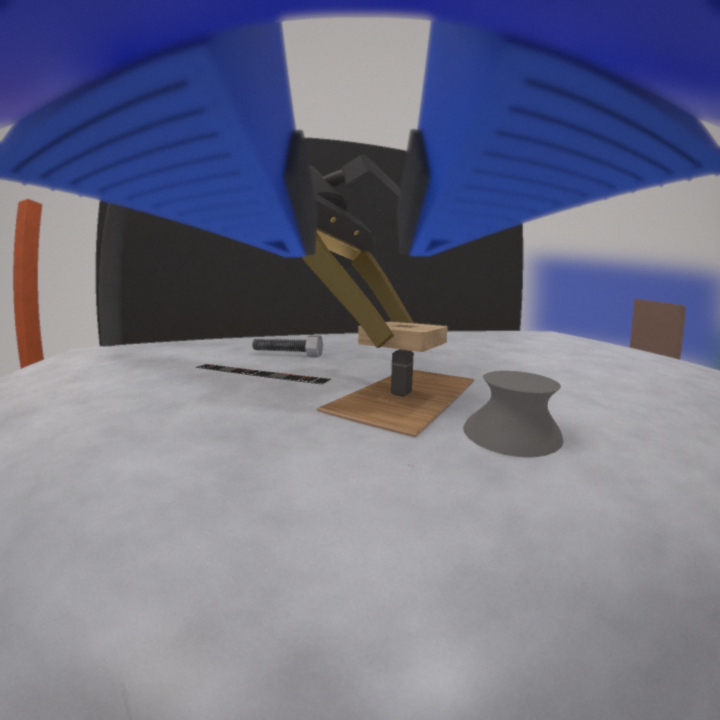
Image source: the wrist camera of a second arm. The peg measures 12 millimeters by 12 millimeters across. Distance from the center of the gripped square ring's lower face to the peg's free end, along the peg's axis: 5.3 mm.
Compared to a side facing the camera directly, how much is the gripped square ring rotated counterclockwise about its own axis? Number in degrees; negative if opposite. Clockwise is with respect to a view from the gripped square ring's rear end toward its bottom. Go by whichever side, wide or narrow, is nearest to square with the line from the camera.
-25

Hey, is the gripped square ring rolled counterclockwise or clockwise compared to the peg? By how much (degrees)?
0°

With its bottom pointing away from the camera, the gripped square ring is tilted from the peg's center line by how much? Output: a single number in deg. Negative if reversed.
0

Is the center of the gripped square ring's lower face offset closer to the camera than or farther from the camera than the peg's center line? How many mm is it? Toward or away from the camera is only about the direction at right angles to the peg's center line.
Hard to tell from this view: probably between 14.0 mm closer and 4.0 mm farther. I'd look again from closer, or from another side.
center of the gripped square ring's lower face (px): (404, 343)
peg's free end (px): (403, 350)
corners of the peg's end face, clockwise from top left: (395, 350), (400, 348), (410, 350), (405, 351)
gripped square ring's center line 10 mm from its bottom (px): (404, 329)
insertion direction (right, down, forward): [-0.01, 0.98, 0.21]
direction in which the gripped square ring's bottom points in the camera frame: [-0.01, 0.98, 0.21]
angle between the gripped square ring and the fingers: 45°
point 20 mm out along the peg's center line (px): (404, 322)
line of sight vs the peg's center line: 80°
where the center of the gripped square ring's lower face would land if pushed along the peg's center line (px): (404, 350)
